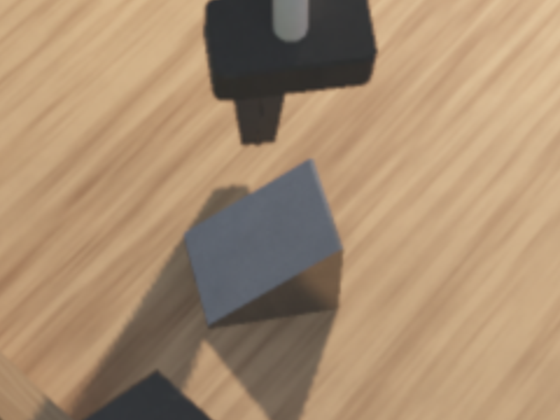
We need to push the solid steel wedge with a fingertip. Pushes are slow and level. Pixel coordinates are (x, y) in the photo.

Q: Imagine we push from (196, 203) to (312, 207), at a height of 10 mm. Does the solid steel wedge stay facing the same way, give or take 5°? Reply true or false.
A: false
